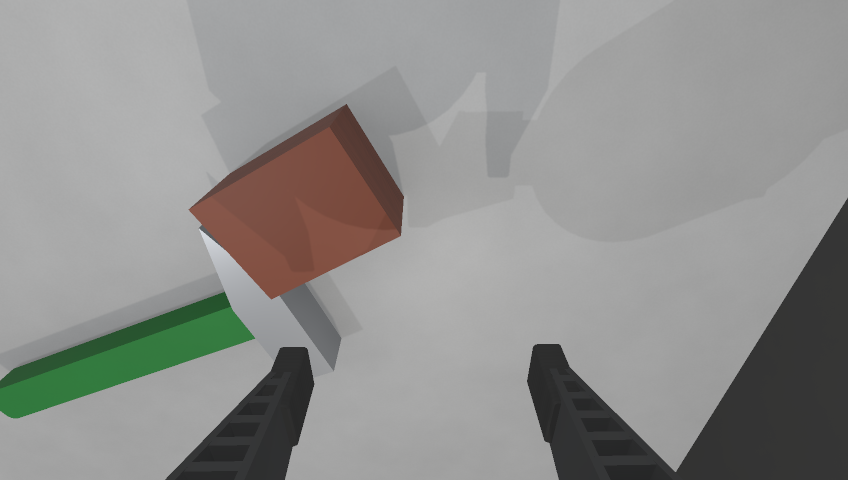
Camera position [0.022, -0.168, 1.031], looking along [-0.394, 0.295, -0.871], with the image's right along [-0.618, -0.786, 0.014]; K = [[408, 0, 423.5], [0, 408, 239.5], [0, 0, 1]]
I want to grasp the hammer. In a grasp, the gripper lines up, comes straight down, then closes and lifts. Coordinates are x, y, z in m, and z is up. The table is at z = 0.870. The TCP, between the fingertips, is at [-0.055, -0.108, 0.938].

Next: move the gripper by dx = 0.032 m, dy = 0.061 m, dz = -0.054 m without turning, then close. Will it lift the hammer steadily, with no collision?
Yes.

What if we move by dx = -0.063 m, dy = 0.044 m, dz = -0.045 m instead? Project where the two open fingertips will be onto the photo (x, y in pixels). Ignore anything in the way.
[361, 406] and [497, 404]

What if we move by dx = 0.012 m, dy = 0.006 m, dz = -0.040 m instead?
[302, 277] and [477, 276]
